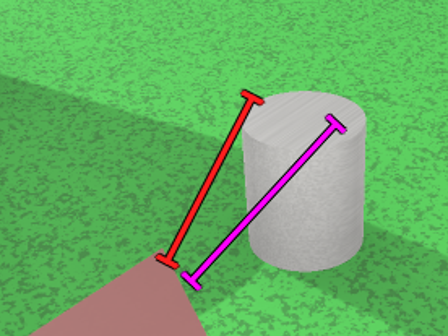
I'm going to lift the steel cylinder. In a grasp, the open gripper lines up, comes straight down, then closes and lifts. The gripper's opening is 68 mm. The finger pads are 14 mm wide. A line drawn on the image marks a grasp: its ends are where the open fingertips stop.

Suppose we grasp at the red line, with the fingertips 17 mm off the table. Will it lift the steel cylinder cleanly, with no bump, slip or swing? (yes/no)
no
